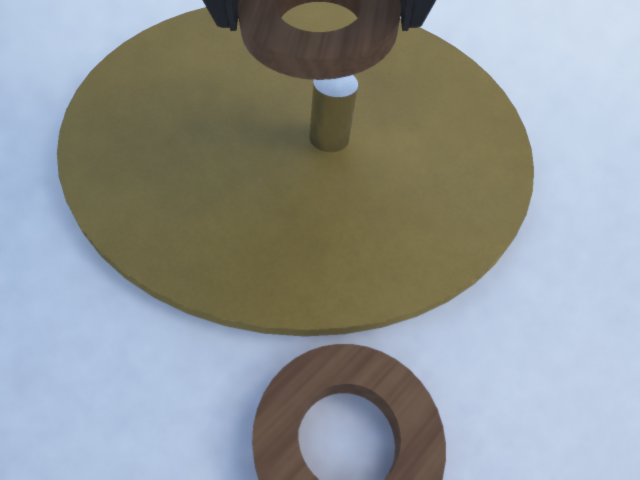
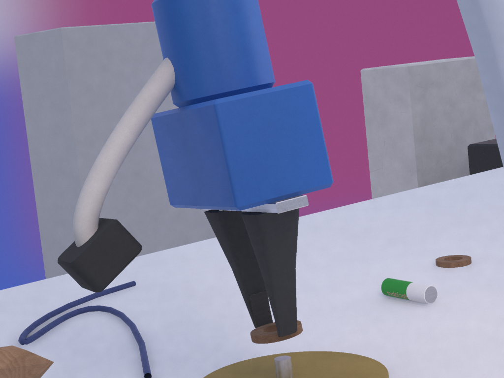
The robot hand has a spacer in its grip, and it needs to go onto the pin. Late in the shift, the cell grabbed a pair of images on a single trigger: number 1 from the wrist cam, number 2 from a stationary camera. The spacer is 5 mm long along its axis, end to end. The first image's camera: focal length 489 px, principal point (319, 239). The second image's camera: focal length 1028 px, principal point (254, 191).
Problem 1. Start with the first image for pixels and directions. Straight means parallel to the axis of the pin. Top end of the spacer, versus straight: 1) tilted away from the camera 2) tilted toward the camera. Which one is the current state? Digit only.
2

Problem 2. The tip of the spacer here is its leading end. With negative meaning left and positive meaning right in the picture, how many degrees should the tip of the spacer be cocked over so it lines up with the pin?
-4°

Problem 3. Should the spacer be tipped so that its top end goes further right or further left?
right

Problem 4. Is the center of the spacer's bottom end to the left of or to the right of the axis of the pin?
Left

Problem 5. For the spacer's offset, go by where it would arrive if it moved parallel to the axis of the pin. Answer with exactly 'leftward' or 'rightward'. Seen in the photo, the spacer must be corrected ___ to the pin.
rightward

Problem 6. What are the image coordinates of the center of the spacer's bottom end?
(319, 27)

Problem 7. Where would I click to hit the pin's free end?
(335, 82)

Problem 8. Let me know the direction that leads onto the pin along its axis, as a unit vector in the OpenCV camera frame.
[-0.07, 0.58, 0.81]

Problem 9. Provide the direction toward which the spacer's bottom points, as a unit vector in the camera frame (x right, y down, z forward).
[0.00, 0.51, 0.86]

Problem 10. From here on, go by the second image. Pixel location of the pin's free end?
(282, 358)

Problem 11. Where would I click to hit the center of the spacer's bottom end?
(277, 335)

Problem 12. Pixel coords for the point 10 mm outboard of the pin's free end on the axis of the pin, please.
(280, 341)

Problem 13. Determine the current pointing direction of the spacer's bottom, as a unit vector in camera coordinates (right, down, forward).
[0.21, 0.97, 0.09]

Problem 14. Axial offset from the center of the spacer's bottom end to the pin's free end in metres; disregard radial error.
0.0129 m

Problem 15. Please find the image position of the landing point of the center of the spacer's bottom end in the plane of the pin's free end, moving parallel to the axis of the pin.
(279, 356)

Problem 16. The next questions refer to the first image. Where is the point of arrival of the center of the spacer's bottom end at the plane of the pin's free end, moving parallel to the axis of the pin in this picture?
(315, 81)
